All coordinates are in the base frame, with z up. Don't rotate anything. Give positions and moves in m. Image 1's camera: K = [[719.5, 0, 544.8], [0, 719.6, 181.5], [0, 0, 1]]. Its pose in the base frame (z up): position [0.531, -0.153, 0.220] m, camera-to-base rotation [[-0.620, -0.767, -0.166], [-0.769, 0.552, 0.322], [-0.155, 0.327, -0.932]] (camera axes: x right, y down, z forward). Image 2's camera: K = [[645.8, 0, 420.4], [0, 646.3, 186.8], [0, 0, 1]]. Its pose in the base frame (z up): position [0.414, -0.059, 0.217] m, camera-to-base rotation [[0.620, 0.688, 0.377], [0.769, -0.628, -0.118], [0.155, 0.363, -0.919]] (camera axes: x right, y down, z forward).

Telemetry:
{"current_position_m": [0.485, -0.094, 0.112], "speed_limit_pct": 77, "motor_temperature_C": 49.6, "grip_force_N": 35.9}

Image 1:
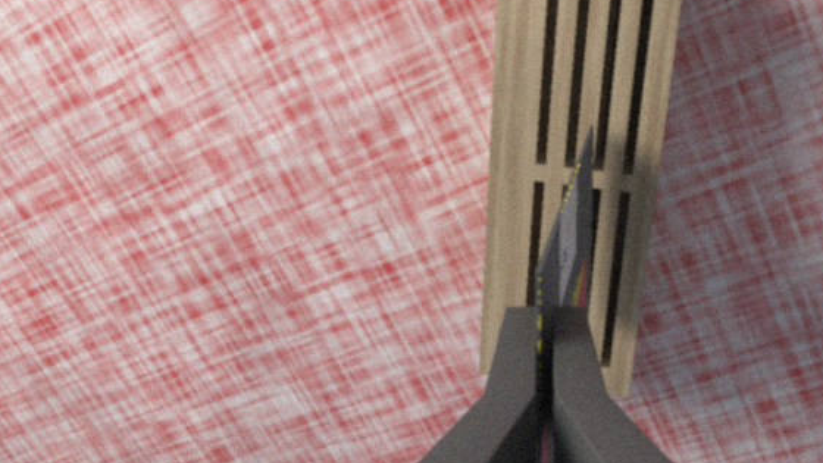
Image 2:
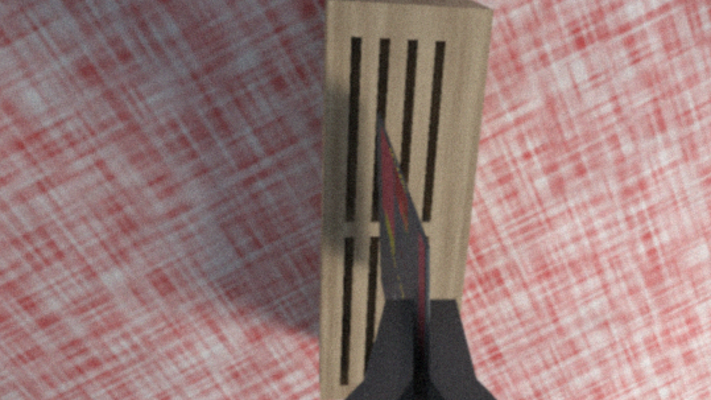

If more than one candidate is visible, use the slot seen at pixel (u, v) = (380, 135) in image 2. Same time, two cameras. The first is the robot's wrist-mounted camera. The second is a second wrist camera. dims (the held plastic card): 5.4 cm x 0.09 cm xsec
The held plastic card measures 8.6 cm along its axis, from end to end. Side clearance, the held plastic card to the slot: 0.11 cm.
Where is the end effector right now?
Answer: [0.485, -0.094, 0.112]
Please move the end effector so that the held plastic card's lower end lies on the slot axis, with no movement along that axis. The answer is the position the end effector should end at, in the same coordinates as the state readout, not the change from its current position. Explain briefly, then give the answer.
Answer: Now at [0.485, -0.094, 0.112]
Move by [-0.015, 0.013, 0.000]
x: 0.485 - 0.015 = 0.470
y: -0.094 + 0.013 = -0.081
z: 0.112 + 0.000 = 0.112
Answer: [0.470, -0.081, 0.112]
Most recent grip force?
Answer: 35.9 N
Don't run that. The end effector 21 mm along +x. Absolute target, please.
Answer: [0.506, -0.094, 0.112]
